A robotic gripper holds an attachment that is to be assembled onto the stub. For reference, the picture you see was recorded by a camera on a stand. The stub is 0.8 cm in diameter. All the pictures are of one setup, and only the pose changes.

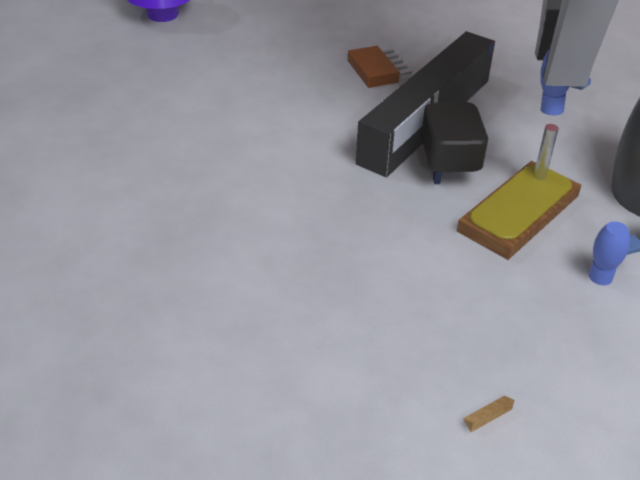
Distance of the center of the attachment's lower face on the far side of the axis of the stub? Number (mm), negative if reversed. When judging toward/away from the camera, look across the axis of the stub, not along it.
-1
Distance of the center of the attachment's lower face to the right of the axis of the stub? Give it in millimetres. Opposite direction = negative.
-2
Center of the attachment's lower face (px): (552, 110)
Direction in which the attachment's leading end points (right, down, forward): [0.04, 0.83, 0.55]
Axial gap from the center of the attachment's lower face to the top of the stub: 12 mm

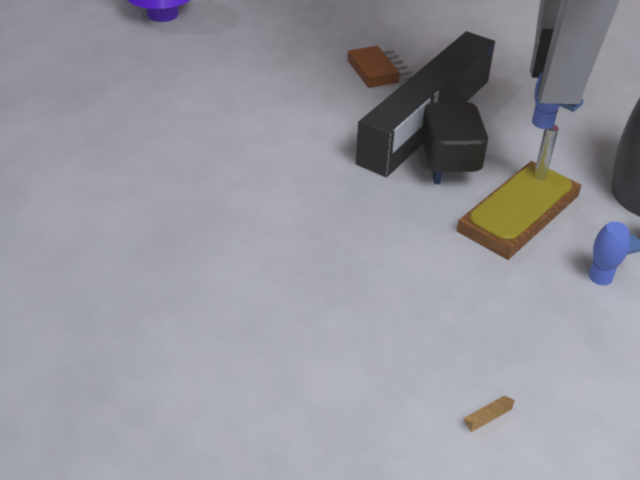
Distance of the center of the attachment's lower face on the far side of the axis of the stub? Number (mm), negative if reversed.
2
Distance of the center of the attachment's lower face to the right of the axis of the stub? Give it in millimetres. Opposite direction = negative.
-6
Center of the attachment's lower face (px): (542, 122)
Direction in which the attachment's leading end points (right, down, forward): [-0.02, 0.71, 0.70]
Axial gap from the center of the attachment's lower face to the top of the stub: 0 mm

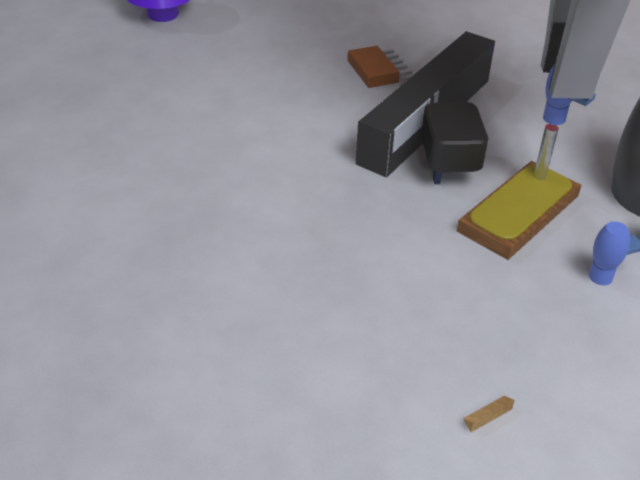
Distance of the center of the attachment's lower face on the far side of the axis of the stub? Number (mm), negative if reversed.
0
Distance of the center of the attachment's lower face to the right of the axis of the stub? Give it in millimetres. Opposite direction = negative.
0
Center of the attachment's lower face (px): (554, 119)
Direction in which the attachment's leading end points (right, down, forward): [-0.02, 0.74, 0.67]
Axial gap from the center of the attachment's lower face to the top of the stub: 6 mm

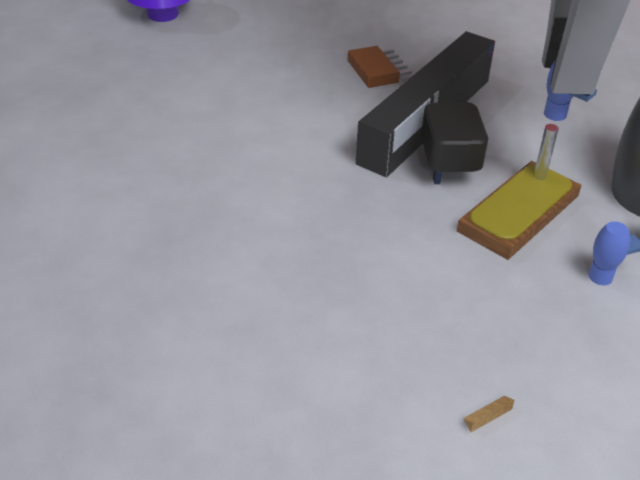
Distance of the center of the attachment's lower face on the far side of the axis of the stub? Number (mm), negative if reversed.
0
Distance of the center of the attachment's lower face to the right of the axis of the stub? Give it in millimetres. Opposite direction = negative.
0
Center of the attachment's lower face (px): (555, 114)
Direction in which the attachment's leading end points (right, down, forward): [-0.02, 0.74, 0.67]
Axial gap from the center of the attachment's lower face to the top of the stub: 9 mm
